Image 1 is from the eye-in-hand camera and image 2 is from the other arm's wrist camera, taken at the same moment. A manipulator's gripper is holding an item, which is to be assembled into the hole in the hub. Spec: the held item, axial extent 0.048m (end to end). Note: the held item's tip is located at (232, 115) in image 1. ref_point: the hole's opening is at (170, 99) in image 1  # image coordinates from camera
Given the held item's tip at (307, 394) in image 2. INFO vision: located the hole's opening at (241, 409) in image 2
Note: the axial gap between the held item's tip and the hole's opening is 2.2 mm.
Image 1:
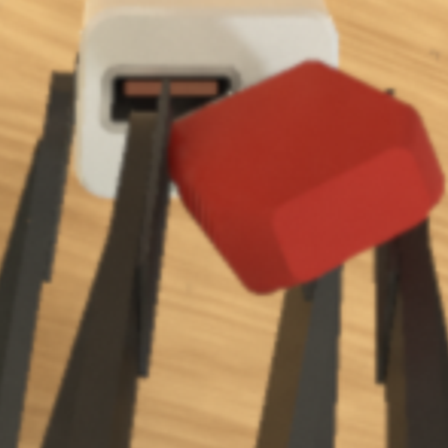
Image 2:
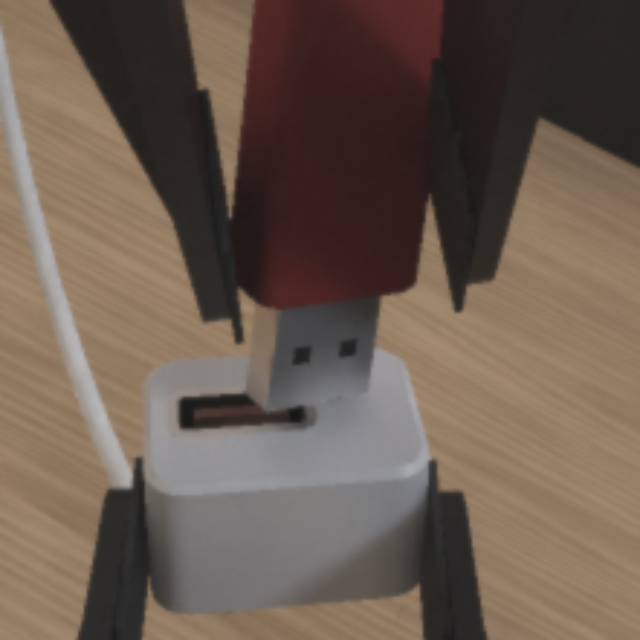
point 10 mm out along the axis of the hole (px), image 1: (172, 131)
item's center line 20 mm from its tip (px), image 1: (273, 148)
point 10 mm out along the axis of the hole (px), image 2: (240, 328)
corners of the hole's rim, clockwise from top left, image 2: (177, 397), (301, 389), (307, 422), (179, 431)
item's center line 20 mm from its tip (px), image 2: (330, 206)
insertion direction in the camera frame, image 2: [-0.01, 0.90, 0.44]
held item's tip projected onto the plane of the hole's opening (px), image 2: (307, 411)
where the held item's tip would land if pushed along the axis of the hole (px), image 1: (231, 108)
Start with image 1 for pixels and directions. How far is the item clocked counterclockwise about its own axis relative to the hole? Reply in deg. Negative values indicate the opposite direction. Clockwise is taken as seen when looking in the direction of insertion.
23.3
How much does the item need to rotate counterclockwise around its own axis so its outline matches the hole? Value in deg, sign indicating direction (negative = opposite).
-23.3
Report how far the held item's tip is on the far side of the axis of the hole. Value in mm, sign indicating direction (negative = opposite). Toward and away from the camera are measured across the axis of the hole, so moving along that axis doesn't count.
2
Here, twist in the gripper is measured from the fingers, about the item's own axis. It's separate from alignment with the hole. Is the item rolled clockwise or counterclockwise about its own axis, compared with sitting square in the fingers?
counterclockwise
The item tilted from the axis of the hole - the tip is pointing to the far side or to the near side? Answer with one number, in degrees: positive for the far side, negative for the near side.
9.1
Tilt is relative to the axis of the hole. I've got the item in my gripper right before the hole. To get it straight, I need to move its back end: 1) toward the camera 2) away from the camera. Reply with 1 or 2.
2
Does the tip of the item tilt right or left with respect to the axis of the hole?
left
